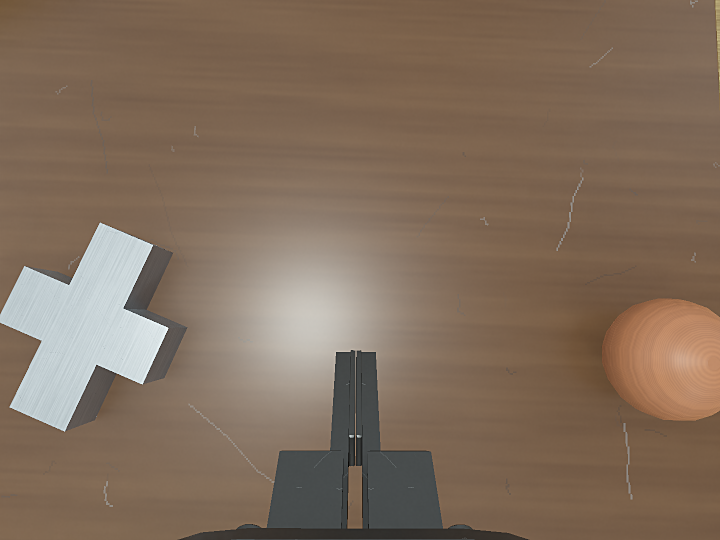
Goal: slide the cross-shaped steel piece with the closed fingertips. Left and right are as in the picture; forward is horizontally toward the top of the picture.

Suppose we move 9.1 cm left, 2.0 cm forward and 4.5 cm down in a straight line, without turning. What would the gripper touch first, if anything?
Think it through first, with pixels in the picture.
Path of the gripper's tip: (355, 364) to (129, 304)
Height above the table: 5.9 cm to 1.4 cm
After 8.2 cm, a finger hits the cross-shaped steel piece at (162, 325).
Answer: The cross-shaped steel piece
